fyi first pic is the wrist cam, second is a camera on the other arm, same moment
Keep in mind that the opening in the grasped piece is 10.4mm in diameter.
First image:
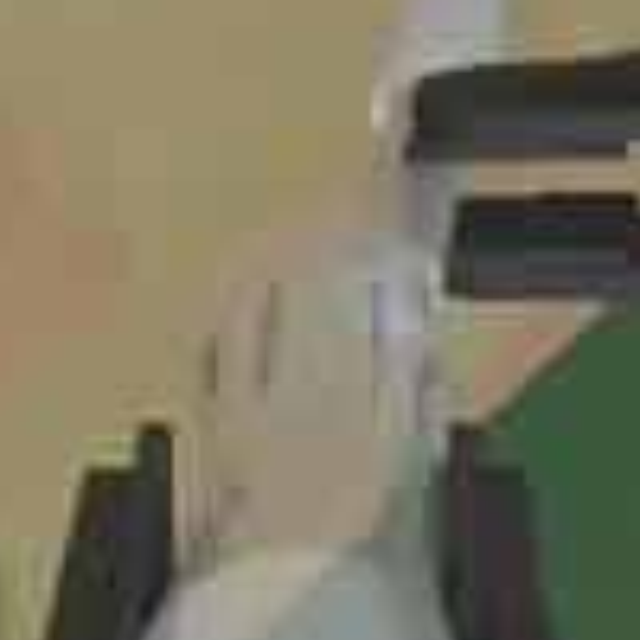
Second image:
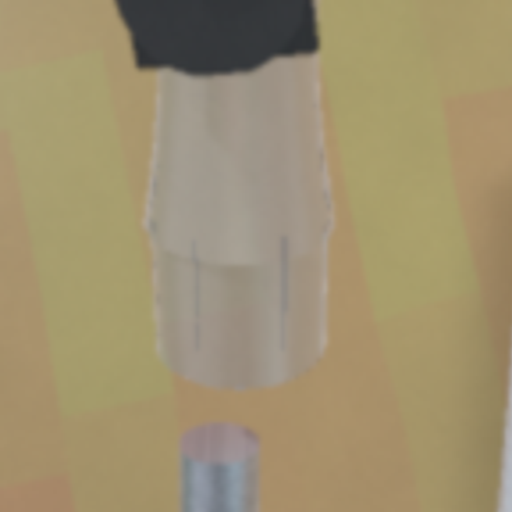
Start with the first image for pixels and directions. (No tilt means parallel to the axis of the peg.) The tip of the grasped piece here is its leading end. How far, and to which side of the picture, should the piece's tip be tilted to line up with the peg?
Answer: 4.7° to the right

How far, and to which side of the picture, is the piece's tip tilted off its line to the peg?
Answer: 4.7° to the left

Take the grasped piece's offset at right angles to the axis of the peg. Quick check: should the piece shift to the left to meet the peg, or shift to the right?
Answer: It should shift to the right.

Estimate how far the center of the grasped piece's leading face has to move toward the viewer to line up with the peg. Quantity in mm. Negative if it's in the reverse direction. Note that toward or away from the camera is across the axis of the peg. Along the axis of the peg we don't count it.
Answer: -0.9

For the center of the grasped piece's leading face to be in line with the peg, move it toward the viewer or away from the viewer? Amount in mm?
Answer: 0.9 mm away
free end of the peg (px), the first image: (390, 289)
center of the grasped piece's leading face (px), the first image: (324, 312)
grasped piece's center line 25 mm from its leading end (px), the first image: (315, 440)
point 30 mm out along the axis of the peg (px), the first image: (360, 431)
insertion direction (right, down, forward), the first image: [0.00, -0.26, 0.97]
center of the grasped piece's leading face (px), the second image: (241, 344)
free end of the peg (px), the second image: (219, 442)
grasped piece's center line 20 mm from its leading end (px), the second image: (239, 189)
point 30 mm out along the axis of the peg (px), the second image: (219, 204)
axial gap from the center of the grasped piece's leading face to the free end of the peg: 10.7 mm
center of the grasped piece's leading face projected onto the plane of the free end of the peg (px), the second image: (240, 422)
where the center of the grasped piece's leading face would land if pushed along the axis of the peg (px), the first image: (336, 268)

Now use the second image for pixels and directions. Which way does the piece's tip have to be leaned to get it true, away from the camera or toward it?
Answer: Toward
